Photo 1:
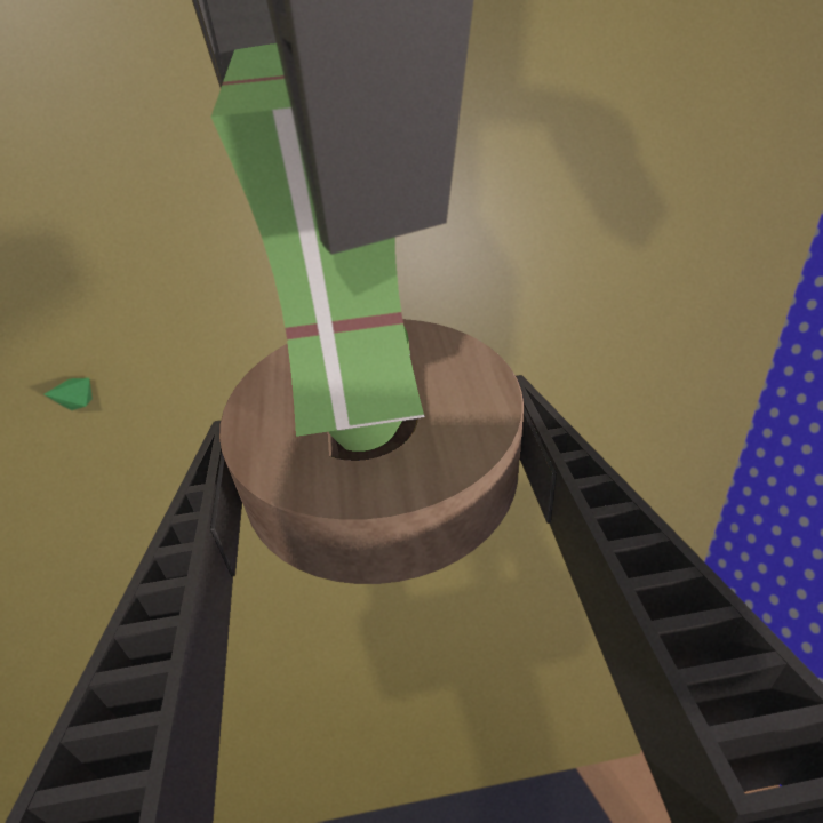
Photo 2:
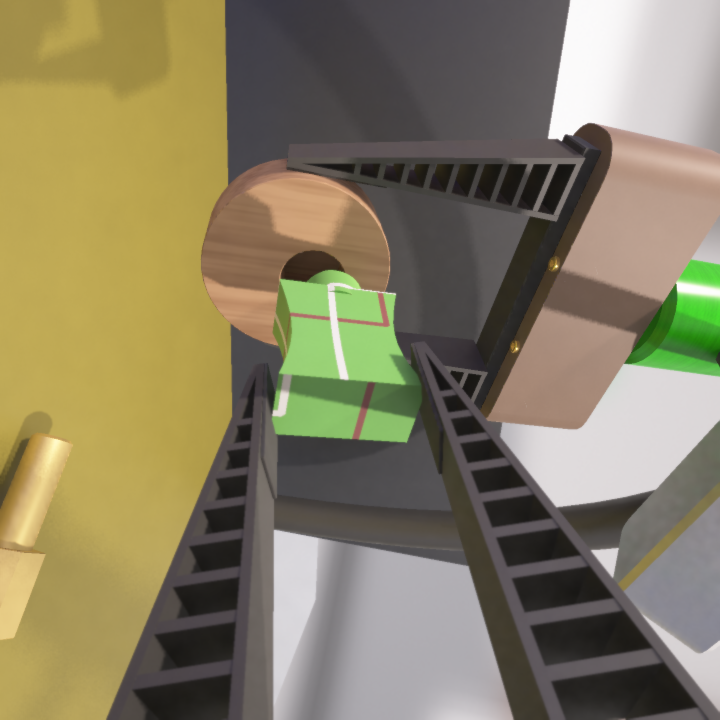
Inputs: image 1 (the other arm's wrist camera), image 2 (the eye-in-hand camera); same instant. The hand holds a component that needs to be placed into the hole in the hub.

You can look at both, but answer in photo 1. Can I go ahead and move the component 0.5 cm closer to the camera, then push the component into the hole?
Not yet. That move goes the wrong way. Shift the component 0.5 cm farther from the camera. Then push it straight in.
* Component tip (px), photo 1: (362, 426)
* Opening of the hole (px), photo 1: (361, 419)
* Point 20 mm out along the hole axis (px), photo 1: (347, 332)
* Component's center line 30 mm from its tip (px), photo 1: (339, 279)
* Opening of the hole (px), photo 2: (312, 280)
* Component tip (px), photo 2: (329, 287)
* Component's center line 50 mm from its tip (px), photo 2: (344, 388)
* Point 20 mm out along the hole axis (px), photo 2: (316, 314)
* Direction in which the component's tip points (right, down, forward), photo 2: [-0.12, -0.61, 0.79]
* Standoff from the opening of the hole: 0.3 cm
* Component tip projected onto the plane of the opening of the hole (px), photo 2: (329, 282)
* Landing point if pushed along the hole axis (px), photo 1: (364, 438)

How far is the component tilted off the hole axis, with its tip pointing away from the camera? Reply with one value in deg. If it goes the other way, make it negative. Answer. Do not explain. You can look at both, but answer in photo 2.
0

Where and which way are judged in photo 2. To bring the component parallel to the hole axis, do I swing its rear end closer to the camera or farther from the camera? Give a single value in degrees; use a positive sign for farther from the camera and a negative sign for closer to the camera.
0
